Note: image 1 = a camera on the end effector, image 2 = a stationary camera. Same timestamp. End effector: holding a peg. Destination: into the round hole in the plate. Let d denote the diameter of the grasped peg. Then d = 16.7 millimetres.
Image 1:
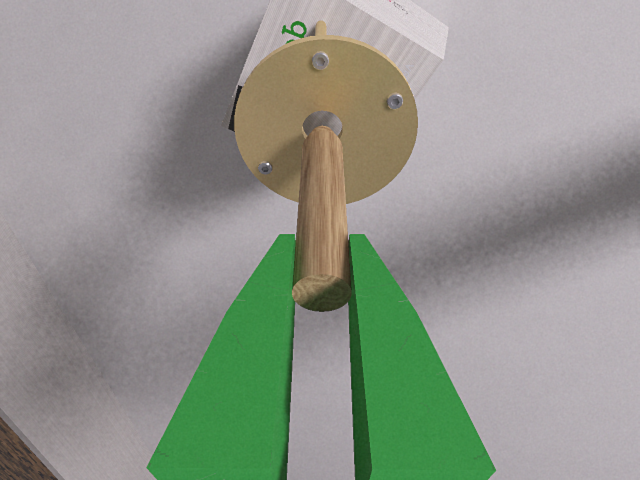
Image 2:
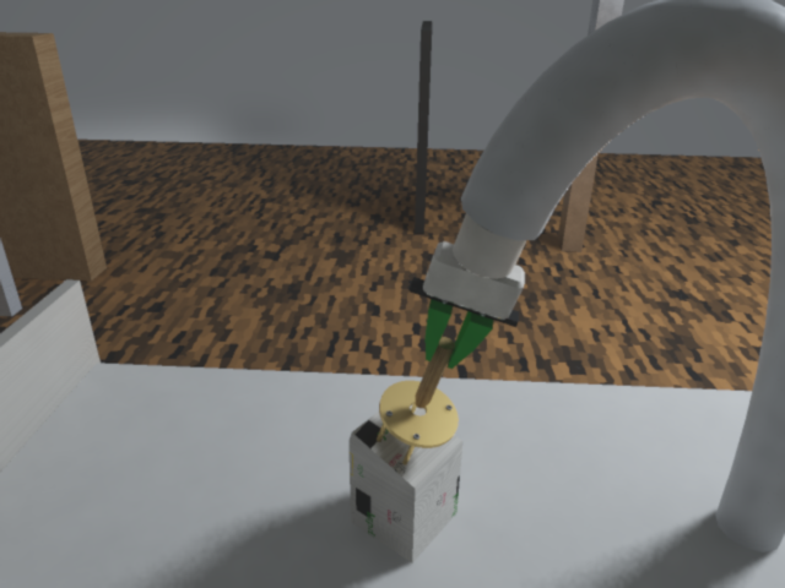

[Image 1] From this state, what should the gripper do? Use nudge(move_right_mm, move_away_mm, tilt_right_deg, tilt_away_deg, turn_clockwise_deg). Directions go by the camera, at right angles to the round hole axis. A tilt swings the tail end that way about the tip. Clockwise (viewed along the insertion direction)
nudge(0.0, 0.1, 0, 0, 0)
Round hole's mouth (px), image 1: (322, 129)
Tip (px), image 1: (322, 136)
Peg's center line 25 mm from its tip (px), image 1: (322, 169)
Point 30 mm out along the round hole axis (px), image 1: (322, 167)
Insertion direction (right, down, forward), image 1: [0.01, -0.69, 0.72]
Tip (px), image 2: (420, 404)
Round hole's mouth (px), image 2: (418, 408)
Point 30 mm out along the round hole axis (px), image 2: (426, 388)
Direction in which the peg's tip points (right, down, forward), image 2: [-0.25, 0.76, 0.60]
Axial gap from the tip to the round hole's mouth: 6 mm
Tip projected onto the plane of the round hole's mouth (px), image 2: (418, 408)
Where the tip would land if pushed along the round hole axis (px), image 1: (322, 129)
